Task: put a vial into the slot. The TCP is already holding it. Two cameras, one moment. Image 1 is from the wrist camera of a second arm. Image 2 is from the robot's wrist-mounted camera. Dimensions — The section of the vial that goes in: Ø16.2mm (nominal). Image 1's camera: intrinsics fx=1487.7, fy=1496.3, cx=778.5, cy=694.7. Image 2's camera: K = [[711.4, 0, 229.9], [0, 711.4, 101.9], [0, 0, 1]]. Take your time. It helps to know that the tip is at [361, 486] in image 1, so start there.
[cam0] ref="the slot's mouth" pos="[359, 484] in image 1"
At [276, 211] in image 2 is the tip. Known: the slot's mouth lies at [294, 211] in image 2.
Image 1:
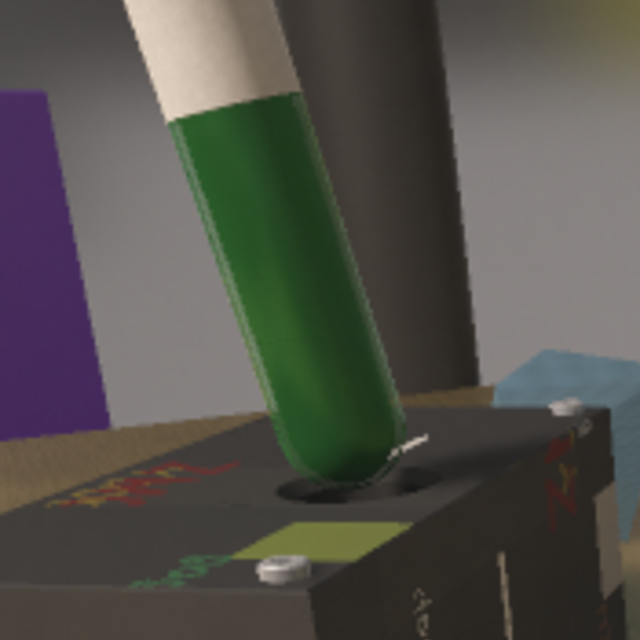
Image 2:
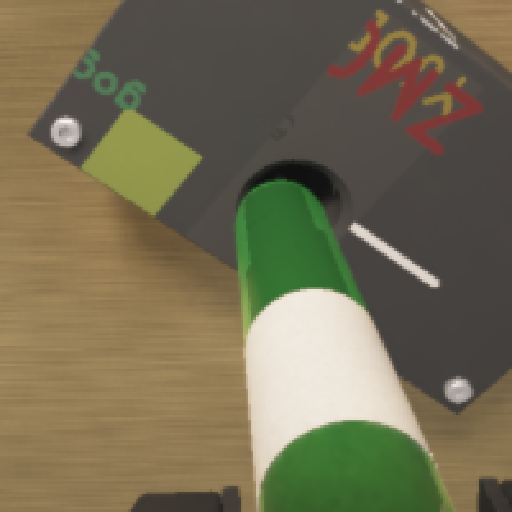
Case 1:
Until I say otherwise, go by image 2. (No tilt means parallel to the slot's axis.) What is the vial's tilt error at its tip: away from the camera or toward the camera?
The tip is off by 10° away from the camera.
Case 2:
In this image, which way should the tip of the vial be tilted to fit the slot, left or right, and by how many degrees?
Right, 4 degrees
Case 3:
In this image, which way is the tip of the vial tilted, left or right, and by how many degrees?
Left, 4 degrees
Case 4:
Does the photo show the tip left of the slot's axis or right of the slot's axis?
Left
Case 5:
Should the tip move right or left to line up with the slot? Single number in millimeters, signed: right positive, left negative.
3.2
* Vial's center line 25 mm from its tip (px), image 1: [298, 297]
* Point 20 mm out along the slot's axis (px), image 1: [338, 332]
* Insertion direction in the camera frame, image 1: [0.04, 0.93, 0.36]
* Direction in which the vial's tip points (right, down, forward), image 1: [0.22, 0.90, 0.37]
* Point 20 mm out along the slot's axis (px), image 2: [300, 276]
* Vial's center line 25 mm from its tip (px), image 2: [291, 269]
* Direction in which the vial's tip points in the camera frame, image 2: [-0.03, -0.21, 0.98]
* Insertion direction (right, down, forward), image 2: [0.03, -0.37, 0.93]
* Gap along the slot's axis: 0.4 mm
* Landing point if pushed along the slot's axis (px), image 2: [276, 209]
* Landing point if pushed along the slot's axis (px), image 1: [362, 489]
